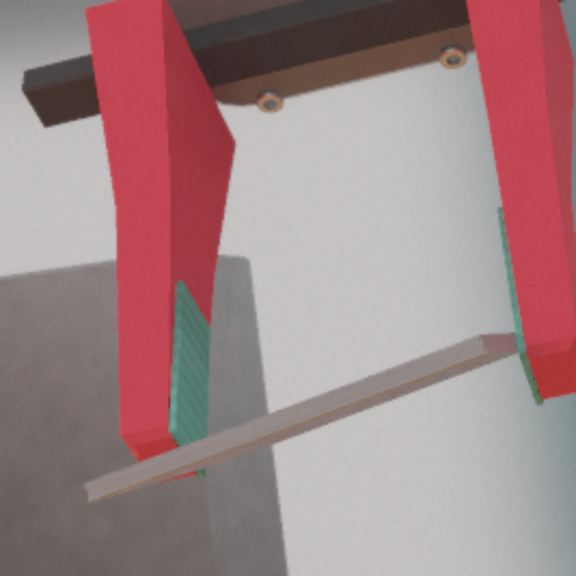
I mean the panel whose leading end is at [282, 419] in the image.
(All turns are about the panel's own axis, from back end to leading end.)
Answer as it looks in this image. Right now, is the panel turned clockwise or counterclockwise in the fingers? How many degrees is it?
counterclockwise, 8.0°
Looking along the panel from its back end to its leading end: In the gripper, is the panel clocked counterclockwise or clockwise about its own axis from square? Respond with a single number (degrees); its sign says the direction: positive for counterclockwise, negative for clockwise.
-8.0
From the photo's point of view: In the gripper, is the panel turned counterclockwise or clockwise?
counterclockwise
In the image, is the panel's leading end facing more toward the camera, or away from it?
toward
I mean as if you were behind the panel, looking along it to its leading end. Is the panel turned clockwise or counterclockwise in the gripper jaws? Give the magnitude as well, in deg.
clockwise, 8.0°
